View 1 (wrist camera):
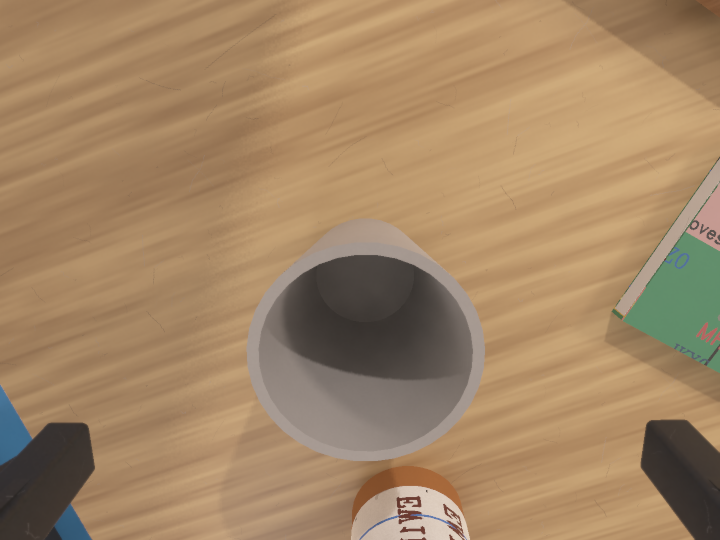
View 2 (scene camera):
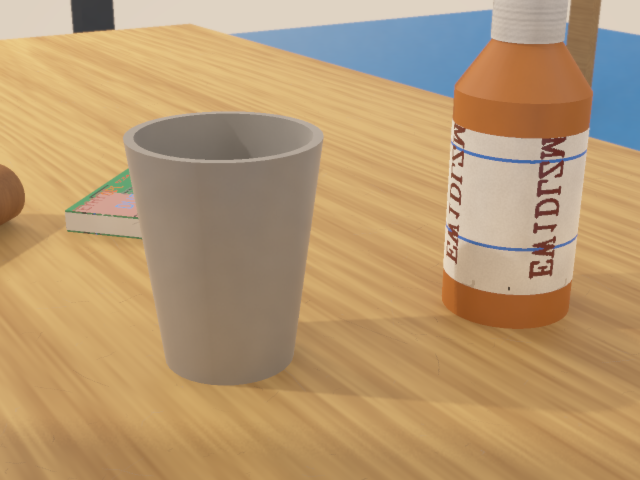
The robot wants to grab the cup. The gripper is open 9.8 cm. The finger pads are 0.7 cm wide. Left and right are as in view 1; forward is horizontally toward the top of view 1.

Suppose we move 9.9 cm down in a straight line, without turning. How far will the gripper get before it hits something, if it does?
All the way
